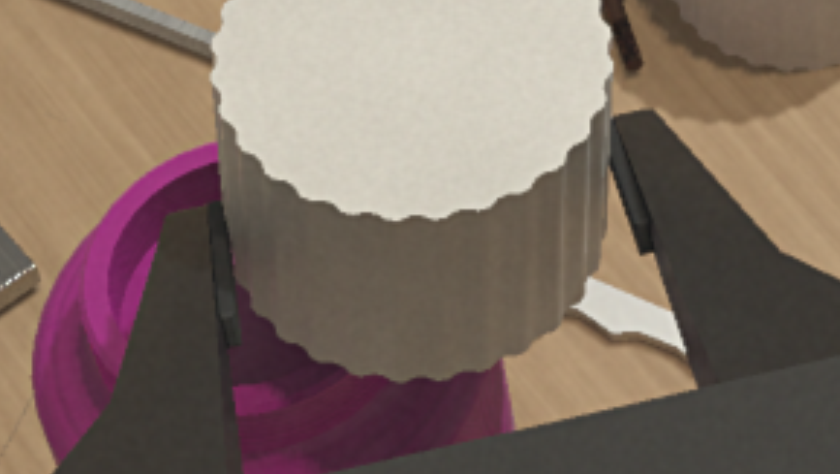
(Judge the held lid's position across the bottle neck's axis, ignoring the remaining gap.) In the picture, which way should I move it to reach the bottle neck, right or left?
left
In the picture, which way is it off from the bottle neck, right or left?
right
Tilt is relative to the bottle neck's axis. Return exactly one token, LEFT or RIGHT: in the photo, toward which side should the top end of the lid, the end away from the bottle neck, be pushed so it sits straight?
LEFT
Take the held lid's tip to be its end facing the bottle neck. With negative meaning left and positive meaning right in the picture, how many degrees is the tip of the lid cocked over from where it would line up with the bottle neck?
-6°
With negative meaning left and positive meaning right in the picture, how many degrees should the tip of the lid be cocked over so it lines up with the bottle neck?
6°
